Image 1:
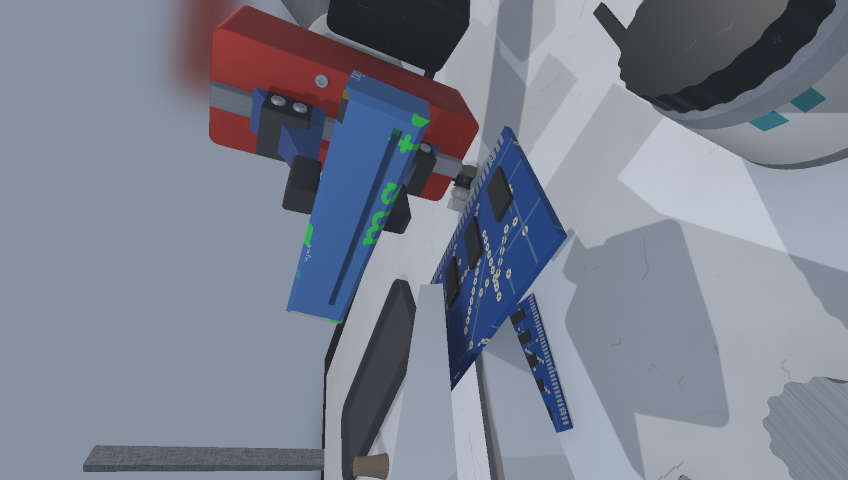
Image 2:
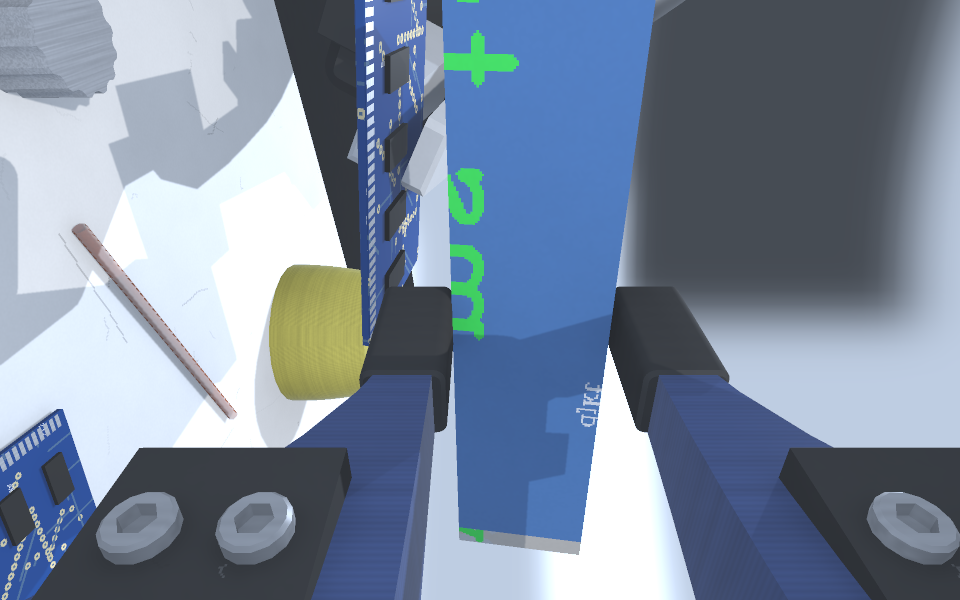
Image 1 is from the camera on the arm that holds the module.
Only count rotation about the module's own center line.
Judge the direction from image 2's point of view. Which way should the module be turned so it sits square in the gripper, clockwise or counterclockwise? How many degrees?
clockwise, 20.6°
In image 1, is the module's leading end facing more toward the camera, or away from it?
away
